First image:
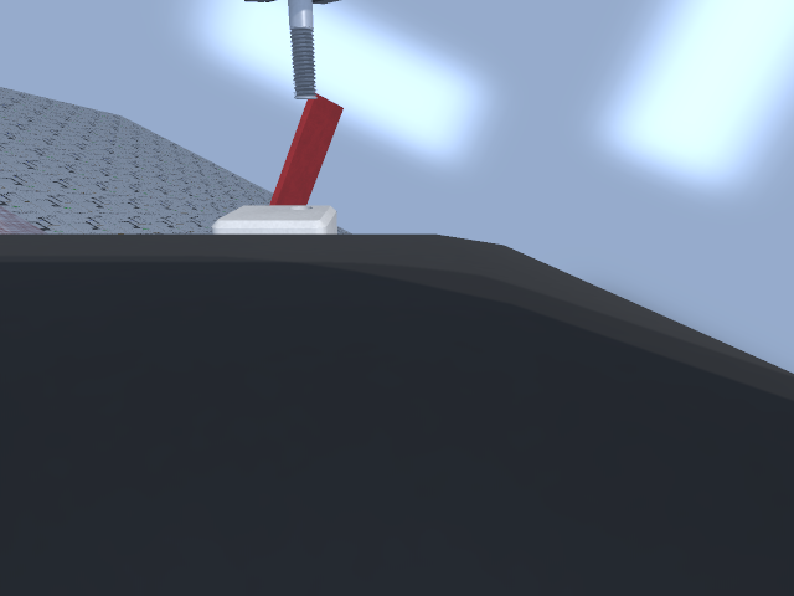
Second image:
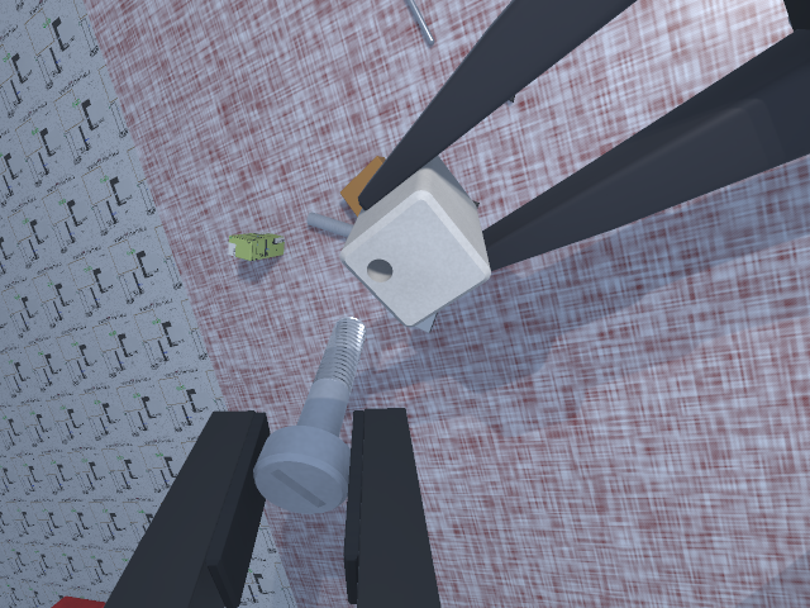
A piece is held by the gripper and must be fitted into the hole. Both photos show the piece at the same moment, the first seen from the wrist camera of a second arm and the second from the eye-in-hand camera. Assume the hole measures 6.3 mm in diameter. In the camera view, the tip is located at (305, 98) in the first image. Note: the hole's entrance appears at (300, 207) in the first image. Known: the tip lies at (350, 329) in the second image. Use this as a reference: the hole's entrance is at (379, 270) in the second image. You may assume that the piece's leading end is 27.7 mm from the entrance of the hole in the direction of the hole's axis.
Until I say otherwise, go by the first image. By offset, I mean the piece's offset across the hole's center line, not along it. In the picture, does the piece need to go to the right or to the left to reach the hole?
It needs to go to the left.
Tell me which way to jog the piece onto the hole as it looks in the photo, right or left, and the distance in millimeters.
Left, 2.9 millimeters
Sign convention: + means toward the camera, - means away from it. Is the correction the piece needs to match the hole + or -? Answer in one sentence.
The correction is -.
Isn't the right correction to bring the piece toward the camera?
No
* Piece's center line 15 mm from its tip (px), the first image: (301, 32)
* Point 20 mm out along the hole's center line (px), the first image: (296, 130)
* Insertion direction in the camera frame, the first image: [0.00, 0.94, 0.34]
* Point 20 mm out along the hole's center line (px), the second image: (367, 317)
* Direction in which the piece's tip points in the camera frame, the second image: [0.09, -0.54, 0.84]
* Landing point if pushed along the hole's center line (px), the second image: (372, 261)
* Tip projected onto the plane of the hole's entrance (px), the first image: (311, 208)
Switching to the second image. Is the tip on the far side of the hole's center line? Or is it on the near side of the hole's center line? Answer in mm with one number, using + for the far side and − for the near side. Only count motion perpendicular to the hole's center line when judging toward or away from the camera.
-2.0
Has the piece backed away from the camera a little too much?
No
